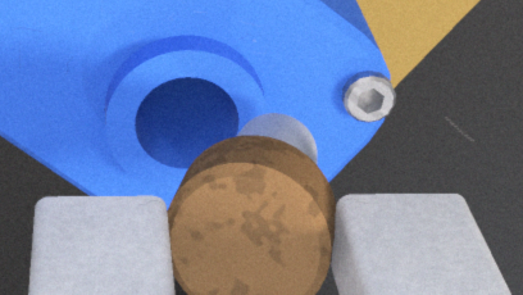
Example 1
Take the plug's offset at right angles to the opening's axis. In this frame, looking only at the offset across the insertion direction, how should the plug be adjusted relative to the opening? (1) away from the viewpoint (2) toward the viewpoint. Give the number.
2
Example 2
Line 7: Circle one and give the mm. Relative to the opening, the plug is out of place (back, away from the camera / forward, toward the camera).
Back, away from the camera, 2 mm
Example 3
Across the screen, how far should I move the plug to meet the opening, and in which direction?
10 mm to the left
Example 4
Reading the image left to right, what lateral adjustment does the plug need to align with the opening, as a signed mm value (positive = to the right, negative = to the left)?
-10 mm
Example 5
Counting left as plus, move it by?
10 mm
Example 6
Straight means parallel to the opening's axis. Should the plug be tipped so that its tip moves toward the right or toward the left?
Its tip should move toward the left.
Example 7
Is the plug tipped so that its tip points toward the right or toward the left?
Its tip points toward the right.
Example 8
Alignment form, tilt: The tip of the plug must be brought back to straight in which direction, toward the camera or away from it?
The tip must be brought back 13.0° toward the camera.
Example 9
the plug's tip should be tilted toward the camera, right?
yes
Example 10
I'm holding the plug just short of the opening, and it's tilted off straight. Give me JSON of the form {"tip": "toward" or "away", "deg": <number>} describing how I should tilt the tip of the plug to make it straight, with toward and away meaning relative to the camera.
{"tip": "toward", "deg": 13.0}
